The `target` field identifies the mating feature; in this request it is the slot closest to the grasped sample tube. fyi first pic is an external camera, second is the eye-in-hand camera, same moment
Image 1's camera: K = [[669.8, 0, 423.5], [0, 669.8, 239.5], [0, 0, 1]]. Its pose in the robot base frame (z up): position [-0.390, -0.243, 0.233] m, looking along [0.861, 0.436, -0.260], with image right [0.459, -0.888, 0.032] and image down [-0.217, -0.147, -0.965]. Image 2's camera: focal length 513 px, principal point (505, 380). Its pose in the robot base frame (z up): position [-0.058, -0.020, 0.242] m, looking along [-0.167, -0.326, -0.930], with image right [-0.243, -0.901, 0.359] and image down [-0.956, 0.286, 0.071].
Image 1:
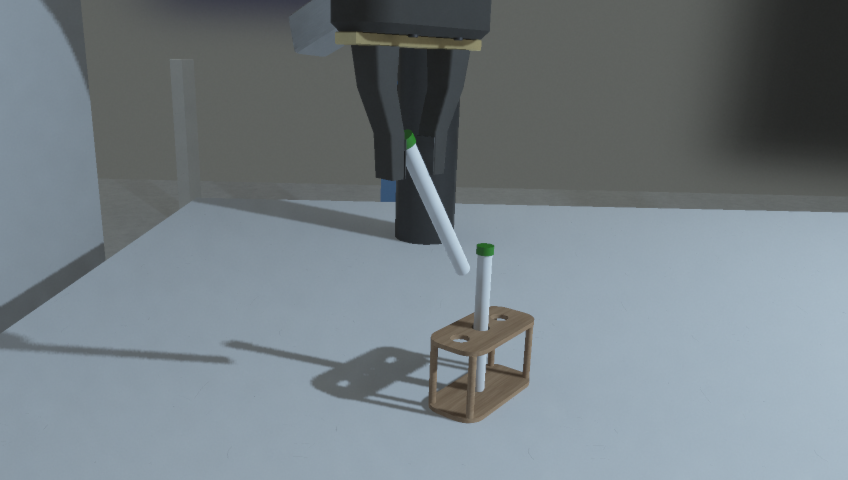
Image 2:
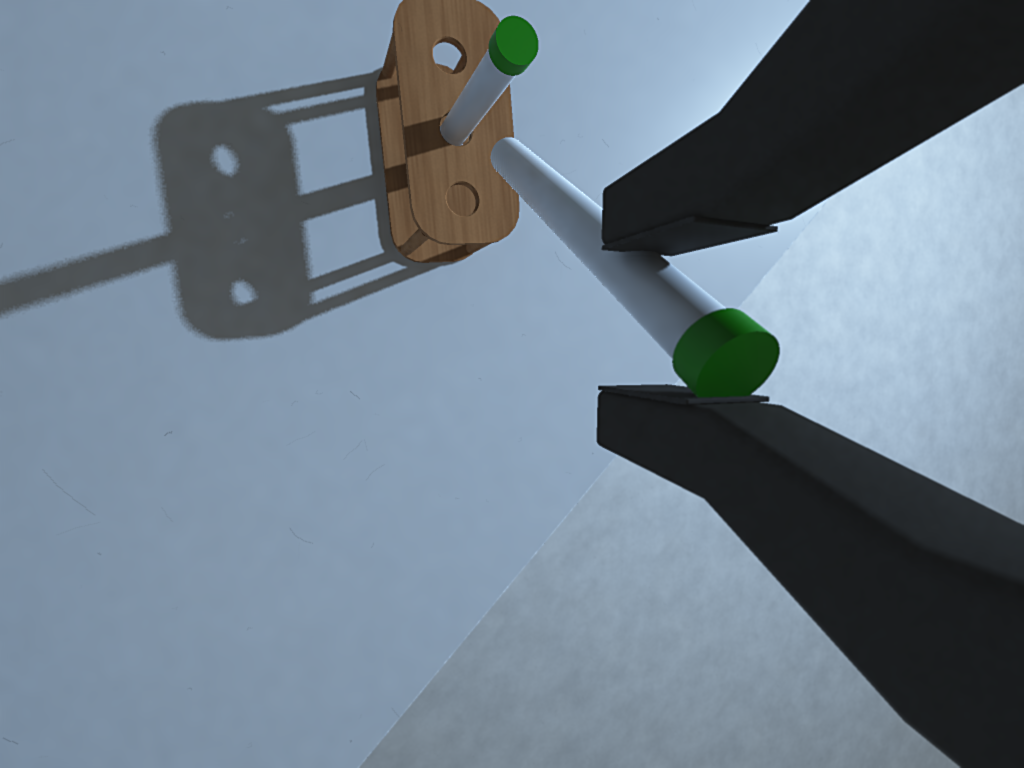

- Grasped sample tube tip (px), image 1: (463, 270)
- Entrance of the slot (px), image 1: (460, 338)
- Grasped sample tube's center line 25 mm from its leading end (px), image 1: (449, 241)
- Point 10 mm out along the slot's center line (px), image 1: (461, 323)
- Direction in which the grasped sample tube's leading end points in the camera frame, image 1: [0.35, 0.73, 0.59]
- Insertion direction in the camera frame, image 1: [-0.03, 0.97, 0.26]
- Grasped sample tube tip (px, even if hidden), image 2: (506, 155)
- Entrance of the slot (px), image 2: (462, 199)
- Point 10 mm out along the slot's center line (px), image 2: (470, 191)
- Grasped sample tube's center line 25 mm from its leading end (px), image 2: (536, 182)
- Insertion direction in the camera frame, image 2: [-0.36, -0.07, 0.93]
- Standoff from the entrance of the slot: 45.3 mm
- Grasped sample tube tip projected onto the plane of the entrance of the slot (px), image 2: (460, 198)
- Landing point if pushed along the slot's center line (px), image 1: (459, 337)
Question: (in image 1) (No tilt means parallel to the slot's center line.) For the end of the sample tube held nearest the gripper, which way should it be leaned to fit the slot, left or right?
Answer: right
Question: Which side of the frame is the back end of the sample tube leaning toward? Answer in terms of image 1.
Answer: Left
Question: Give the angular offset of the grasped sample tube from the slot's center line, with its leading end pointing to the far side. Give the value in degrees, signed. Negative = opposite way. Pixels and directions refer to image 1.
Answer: +25.5
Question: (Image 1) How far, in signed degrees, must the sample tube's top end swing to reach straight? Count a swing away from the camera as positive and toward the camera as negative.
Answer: +25.5°
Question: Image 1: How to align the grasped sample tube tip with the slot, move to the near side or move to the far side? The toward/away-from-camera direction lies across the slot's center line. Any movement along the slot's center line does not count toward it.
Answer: Near side
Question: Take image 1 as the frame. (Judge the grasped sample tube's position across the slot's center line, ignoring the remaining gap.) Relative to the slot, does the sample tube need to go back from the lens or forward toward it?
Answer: Forward toward the lens, 0.6 mm.
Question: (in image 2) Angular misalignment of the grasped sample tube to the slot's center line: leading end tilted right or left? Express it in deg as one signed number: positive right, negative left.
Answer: +1.4
